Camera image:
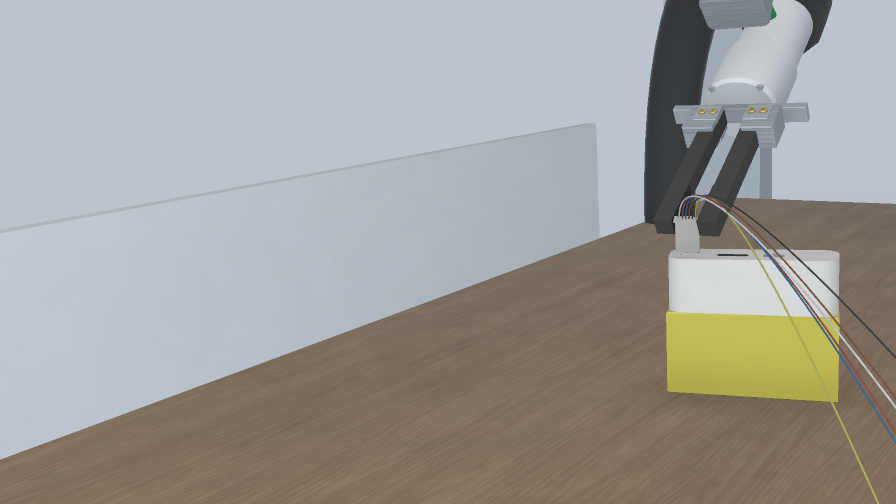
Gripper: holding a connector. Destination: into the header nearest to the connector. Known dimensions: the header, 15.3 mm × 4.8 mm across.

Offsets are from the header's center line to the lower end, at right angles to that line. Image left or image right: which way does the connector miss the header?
Image left

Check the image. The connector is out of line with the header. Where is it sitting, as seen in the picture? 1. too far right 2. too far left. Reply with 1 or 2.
2

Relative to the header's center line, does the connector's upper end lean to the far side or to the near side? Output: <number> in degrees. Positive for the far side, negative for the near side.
-20

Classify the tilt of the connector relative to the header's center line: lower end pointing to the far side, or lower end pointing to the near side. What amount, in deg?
20 degrees to the far side

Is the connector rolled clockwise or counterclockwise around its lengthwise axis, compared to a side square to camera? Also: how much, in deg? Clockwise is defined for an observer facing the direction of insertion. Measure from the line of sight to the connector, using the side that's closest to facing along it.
7 degrees clockwise

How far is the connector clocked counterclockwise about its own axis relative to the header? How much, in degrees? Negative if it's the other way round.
0

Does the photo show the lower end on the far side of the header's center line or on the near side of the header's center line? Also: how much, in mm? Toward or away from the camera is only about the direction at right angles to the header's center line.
Unclear from this view: probably between 13 mm to the near side and 1 mm to the far side. A closer look or another angle would help.

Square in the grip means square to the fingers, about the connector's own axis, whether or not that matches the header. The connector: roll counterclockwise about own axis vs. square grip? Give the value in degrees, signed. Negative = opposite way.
13
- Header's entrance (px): (692, 254)
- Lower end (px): (688, 250)
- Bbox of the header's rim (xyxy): [680, 253, 705, 255]
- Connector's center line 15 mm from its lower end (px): (687, 230)
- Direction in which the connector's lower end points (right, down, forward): [0.14, 0.85, 0.51]
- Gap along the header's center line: 3 mm
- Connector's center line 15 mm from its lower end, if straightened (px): (687, 227)
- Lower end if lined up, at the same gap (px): (692, 249)
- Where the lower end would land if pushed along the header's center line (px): (688, 256)
